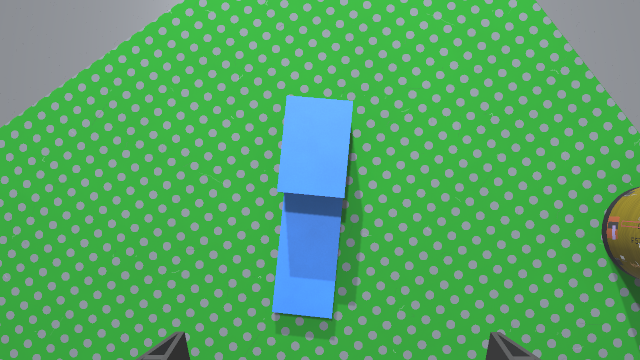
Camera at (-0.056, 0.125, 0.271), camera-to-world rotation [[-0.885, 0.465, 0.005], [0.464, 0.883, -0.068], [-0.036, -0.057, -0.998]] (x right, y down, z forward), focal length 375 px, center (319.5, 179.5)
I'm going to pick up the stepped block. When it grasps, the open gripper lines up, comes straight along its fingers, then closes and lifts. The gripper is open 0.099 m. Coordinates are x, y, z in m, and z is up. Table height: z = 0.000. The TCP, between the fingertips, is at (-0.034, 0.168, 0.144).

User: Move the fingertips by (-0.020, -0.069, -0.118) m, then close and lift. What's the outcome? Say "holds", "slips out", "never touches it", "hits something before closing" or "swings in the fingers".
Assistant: holds

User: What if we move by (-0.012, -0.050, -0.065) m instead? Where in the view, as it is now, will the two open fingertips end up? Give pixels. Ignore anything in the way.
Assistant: (214, 198) and (407, 196)

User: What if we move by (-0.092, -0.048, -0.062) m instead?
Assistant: (353, 129) and (553, 126)

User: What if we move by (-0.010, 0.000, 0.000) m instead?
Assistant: (213, 333) and (514, 334)

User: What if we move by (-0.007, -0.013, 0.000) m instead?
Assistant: (190, 302) and (488, 302)
